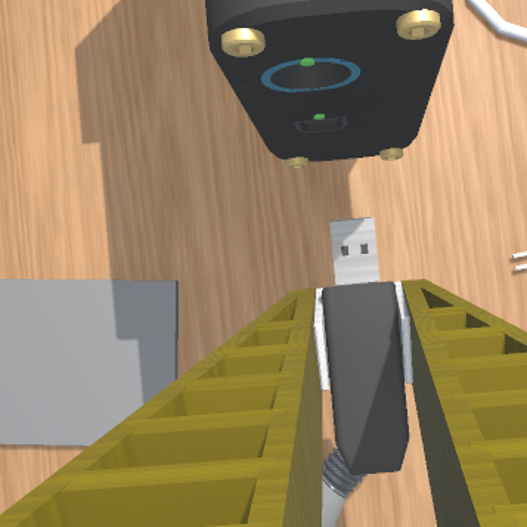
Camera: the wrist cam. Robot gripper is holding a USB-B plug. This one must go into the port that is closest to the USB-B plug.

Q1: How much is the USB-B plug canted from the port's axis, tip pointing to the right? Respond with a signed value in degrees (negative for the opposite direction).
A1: -1

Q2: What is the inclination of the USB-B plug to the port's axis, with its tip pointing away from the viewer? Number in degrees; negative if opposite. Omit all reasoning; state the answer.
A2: 0
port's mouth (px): [321, 125]
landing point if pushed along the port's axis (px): [343, 119]

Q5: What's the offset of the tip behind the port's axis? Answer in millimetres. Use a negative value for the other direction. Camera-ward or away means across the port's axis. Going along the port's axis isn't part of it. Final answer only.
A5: -2.4

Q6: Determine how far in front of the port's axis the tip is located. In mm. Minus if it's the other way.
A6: 2.4
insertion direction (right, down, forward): [-0.08, -1.00, 0.01]

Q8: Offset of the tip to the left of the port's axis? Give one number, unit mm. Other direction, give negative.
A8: -4.2

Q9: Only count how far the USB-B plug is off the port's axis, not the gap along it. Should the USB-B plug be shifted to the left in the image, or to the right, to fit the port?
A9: It should be shifted to the left.
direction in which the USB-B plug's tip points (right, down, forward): [-0.09, -1.00, 0.01]
